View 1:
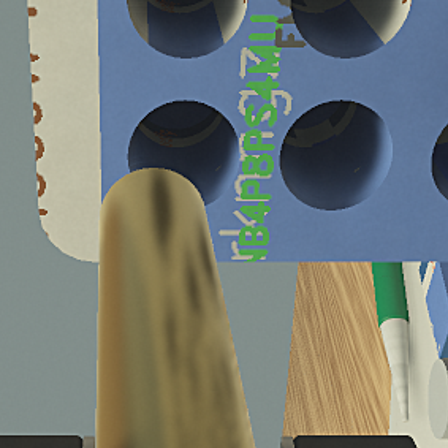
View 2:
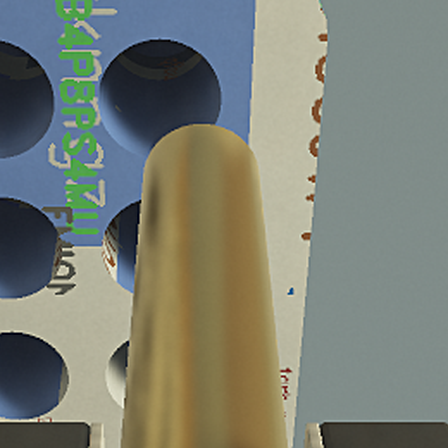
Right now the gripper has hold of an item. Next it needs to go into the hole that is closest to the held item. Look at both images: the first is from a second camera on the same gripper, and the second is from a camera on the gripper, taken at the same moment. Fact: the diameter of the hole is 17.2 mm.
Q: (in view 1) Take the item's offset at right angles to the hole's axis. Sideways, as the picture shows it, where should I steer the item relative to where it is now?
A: Further right

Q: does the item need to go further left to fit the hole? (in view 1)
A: no
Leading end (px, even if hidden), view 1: (152, 215)
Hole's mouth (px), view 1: (183, 156)
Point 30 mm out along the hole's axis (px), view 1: (191, 231)
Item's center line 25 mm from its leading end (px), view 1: (159, 295)
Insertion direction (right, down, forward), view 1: [0.00, -0.53, 0.85]
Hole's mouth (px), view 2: (159, 100)
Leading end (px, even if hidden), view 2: (201, 173)
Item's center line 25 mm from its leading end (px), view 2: (202, 273)
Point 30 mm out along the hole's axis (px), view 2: (160, 195)
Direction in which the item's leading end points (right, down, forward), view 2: [0.03, -0.59, 0.81]
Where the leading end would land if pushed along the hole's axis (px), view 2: (195, 100)
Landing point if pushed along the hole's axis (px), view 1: (151, 157)

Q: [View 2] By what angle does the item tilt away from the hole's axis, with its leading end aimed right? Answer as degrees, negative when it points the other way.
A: +2

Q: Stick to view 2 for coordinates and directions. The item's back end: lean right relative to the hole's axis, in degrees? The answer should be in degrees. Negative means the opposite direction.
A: -2
